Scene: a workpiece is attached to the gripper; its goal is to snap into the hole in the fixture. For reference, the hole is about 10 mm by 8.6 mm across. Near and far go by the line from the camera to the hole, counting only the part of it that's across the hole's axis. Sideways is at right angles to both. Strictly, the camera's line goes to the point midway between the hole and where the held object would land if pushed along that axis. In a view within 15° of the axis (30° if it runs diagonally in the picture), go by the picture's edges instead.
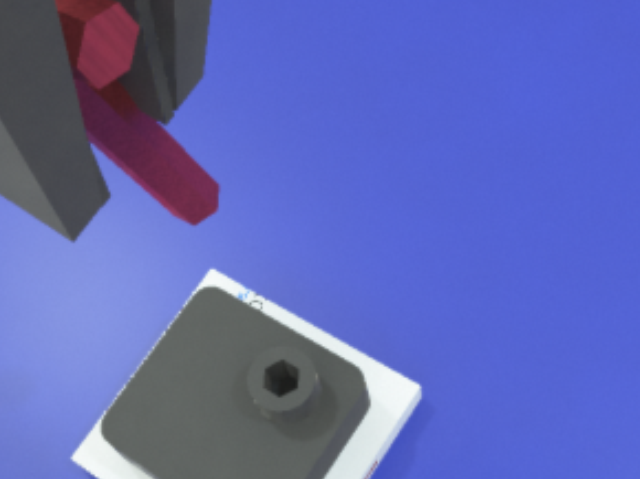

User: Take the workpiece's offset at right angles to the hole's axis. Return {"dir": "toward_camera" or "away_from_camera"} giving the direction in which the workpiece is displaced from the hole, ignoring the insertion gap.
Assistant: {"dir": "away_from_camera"}
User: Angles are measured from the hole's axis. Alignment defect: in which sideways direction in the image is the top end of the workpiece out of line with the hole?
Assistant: Left
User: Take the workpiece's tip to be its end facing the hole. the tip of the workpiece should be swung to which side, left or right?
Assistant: left
